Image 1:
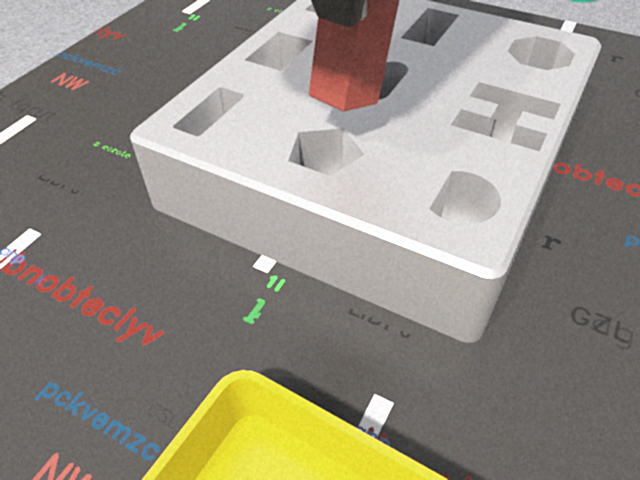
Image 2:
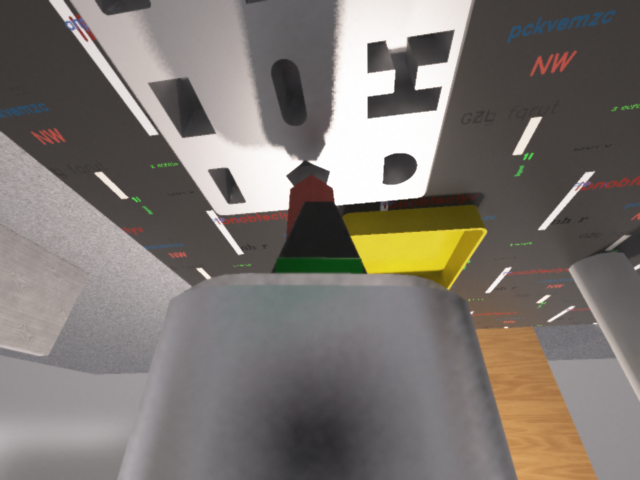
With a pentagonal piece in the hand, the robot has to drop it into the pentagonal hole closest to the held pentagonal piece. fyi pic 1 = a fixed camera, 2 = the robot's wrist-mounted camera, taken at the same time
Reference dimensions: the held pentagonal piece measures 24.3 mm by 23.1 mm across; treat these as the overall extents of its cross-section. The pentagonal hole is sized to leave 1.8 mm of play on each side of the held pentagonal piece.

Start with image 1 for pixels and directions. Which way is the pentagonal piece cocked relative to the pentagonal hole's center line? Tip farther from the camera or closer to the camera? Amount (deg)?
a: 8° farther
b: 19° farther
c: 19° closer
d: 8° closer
d
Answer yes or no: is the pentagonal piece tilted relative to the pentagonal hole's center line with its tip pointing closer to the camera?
yes
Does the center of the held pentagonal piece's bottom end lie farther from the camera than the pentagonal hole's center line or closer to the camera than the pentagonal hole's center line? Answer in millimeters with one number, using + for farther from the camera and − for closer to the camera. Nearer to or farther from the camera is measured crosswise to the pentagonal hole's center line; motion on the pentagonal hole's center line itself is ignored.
5.1
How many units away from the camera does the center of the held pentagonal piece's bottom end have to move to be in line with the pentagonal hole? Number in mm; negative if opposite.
-5.1
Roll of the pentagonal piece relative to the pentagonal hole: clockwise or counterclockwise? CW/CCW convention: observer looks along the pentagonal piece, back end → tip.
clockwise
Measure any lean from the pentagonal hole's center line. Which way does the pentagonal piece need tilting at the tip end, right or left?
Right
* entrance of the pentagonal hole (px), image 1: [324, 149]
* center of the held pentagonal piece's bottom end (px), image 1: [342, 96]
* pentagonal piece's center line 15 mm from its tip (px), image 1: [349, 54]
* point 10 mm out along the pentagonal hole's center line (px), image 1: [324, 127]
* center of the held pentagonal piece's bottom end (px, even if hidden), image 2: [311, 193]
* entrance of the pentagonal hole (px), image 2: [309, 178]
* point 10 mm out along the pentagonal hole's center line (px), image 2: [308, 190]
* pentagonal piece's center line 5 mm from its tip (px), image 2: [311, 198]
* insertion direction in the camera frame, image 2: [0.00, -0.83, 0.56]
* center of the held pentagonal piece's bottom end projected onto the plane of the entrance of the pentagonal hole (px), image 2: [312, 169]
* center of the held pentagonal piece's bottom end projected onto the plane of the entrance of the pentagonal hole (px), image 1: [341, 141]
